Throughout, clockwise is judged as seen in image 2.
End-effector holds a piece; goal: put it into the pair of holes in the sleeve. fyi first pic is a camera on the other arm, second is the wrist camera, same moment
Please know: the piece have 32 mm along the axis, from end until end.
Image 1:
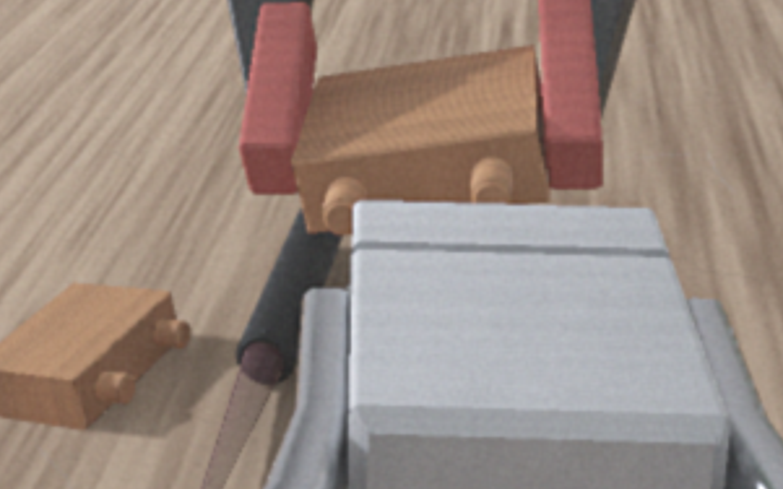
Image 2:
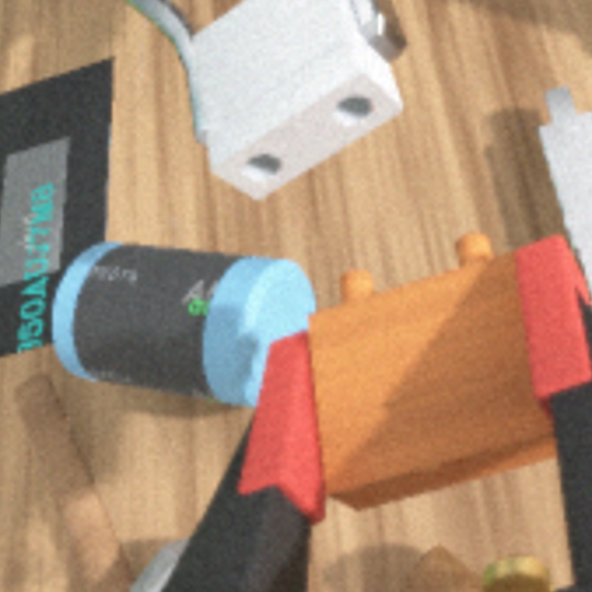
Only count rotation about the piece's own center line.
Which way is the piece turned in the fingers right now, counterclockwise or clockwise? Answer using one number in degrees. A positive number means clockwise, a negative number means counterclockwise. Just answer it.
7
